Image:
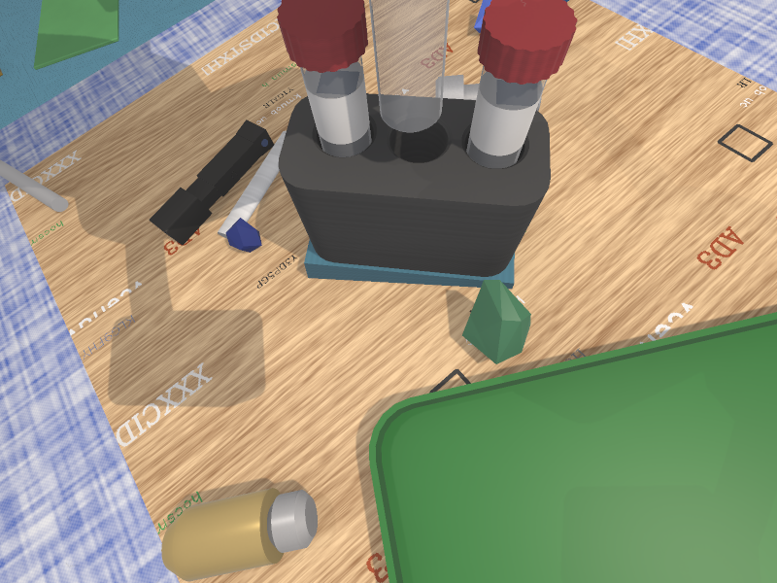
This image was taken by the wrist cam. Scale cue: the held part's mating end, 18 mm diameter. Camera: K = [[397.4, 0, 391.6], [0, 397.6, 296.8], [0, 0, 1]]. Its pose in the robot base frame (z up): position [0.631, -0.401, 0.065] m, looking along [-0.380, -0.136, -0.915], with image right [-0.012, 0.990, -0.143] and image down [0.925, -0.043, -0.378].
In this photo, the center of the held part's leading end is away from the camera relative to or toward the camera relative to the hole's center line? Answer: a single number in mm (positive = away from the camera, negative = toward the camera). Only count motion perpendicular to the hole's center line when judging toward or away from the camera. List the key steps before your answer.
Tip at (410, 112), hole at (418, 136)
Gap along the axis ≈ 18.5 mm
Pushed straight in, it lands at (410, 156)
Its miss has a component of 19.4 px toward the camera
Scale that way ≈ 2.32 px/mm
Offset = 19.4 / 2.32 = 8.4 mm
Final answer: -8.4

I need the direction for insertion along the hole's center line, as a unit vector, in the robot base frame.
[-0.01, -0.11, -0.99]

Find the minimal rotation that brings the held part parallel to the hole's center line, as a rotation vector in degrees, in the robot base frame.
[-1, 2, 0]

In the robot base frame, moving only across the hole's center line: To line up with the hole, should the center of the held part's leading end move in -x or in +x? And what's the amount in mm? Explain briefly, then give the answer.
Move right ≈ 2.7 mm, along [0.03, 0.99, -0.11]
Move away from the camera ≈ 8.4 mm, along [-1.00, 0.03, 0.01]
x: 2.7 × 0.03 + 8.4 × -1.0 = -8.3 mm
Final answer: -x, 8.3 mm

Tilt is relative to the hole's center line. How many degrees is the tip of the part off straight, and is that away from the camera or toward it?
2°, toward the camera

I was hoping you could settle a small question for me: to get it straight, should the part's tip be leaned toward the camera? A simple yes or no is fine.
No

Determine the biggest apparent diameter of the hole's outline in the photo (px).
59 px

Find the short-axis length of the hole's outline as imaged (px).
46 px

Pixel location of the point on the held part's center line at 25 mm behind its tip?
(409, 23)

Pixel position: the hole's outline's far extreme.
(419, 114)

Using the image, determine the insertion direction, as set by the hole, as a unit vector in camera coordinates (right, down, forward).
[0.04, 0.37, 0.93]

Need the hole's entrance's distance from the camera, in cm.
14.8 cm

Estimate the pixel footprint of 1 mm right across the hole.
2.9

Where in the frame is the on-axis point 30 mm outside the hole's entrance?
(421, 55)

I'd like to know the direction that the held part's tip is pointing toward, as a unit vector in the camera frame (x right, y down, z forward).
[0.06, 0.41, 0.91]

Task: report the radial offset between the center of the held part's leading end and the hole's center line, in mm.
8.8 mm
